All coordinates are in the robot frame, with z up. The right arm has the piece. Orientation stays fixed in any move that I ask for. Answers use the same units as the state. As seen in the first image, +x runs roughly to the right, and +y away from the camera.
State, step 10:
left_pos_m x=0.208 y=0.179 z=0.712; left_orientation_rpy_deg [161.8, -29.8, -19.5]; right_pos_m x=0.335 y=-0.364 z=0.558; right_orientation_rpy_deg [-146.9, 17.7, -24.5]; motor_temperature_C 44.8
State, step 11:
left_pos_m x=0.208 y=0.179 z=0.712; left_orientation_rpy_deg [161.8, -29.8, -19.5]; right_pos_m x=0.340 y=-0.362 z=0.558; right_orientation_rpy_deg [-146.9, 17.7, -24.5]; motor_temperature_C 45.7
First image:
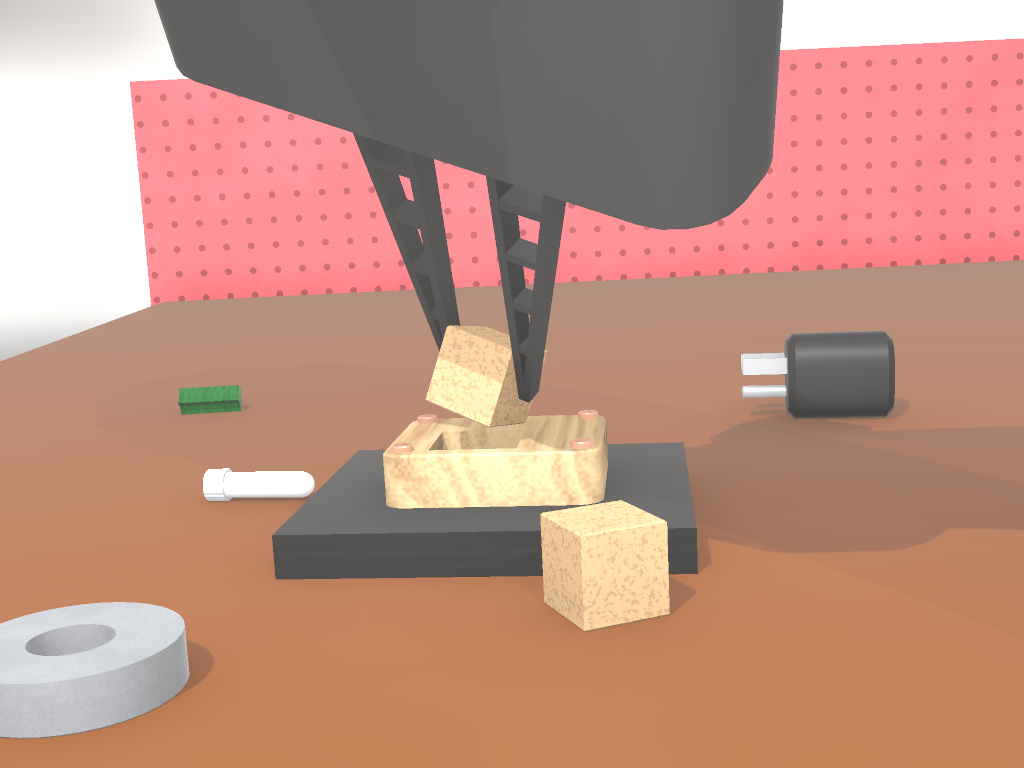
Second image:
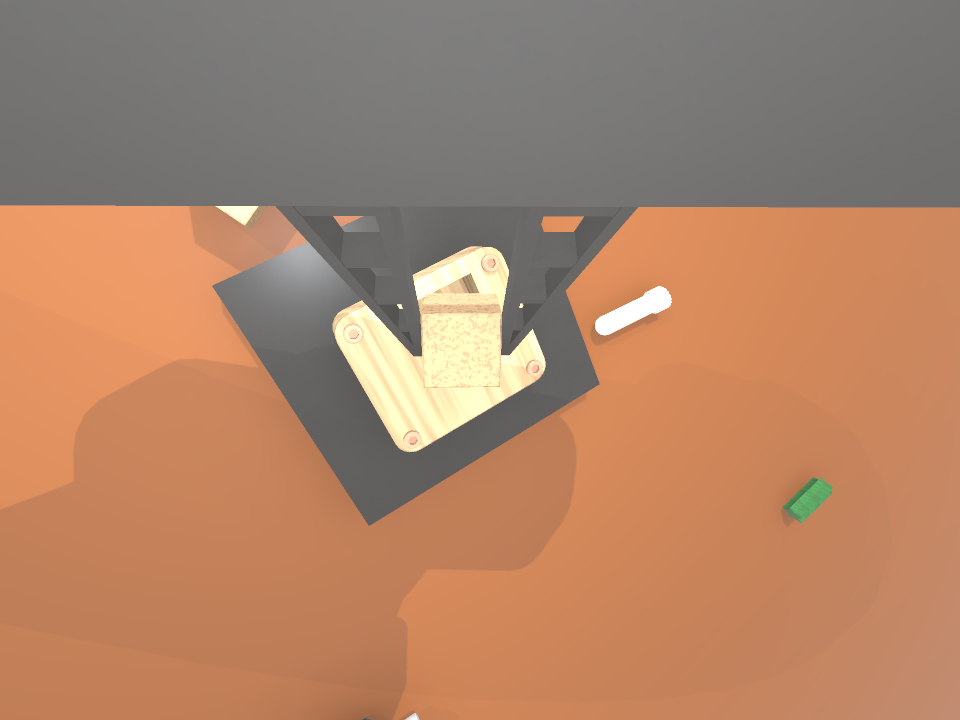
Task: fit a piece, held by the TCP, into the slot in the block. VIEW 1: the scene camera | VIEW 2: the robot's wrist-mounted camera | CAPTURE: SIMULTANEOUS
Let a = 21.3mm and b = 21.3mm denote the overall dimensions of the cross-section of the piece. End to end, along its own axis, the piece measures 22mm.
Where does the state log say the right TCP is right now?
x=0.340 y=-0.362 z=0.558
